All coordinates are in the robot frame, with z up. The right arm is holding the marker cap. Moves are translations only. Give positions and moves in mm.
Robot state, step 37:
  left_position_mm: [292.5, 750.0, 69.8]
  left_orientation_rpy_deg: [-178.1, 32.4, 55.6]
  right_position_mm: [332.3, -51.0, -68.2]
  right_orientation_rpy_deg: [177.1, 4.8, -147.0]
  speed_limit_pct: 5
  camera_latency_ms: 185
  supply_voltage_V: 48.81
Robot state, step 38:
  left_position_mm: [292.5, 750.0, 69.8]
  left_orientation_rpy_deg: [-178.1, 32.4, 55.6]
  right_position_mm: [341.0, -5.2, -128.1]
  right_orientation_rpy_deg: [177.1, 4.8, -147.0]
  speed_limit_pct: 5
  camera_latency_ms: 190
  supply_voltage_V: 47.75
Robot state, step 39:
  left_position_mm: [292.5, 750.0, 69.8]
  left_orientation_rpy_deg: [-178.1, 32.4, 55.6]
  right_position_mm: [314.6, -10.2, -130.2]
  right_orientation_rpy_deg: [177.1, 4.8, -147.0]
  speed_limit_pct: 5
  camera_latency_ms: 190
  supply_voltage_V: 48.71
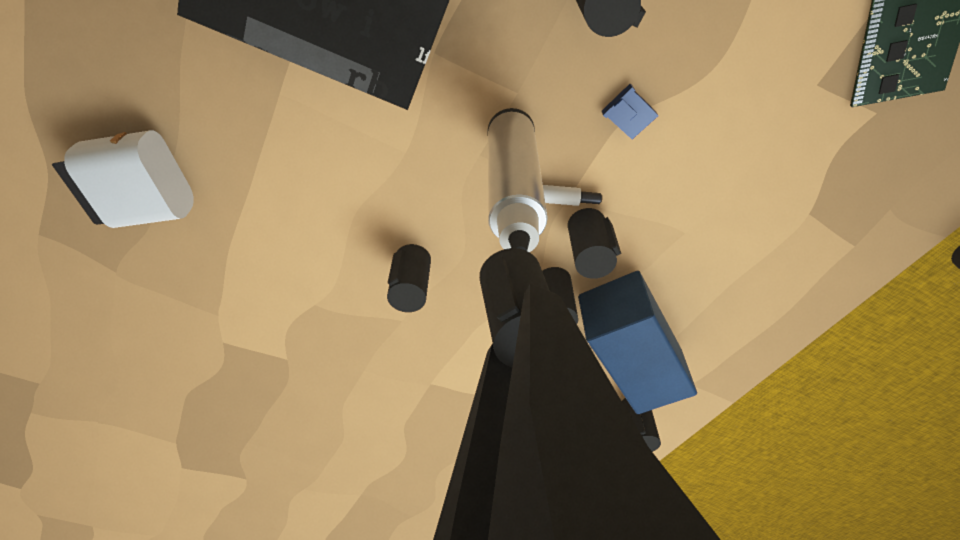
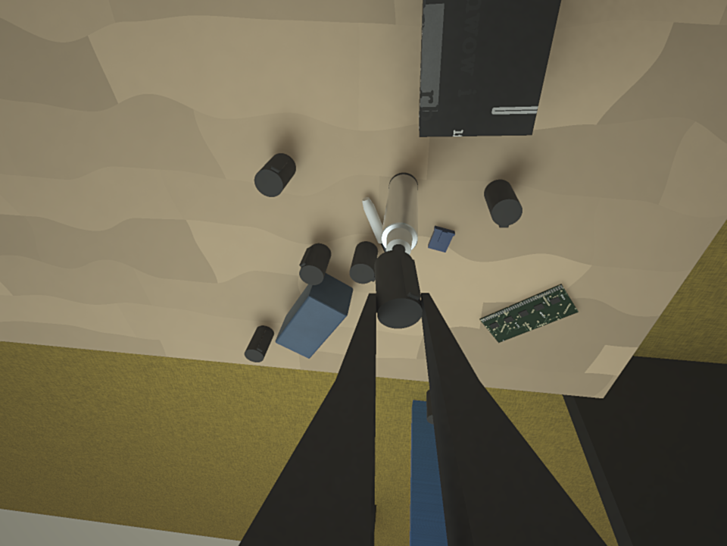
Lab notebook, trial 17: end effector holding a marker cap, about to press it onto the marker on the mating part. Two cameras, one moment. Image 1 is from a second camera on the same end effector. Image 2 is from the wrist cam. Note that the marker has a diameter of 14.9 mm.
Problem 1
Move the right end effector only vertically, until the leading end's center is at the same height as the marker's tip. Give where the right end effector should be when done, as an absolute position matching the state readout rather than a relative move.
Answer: [314.6, -10.2, -141.7]

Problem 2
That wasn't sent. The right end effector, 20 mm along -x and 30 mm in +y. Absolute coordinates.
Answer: [294.6, 19.8, -130.2]

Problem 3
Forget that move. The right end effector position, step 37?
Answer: [332.3, -51.0, -68.2]
